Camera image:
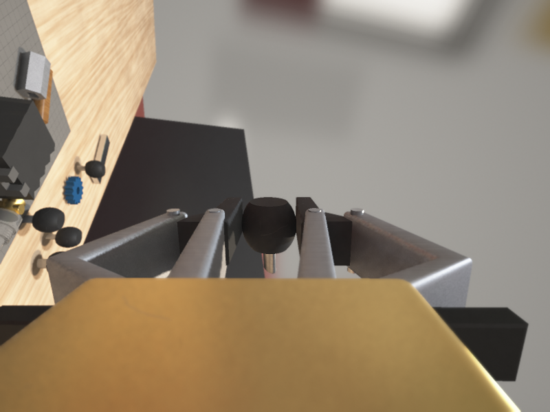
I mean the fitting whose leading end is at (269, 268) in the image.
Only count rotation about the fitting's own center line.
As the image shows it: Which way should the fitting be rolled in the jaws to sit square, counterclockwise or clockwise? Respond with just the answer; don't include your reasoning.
Clockwise
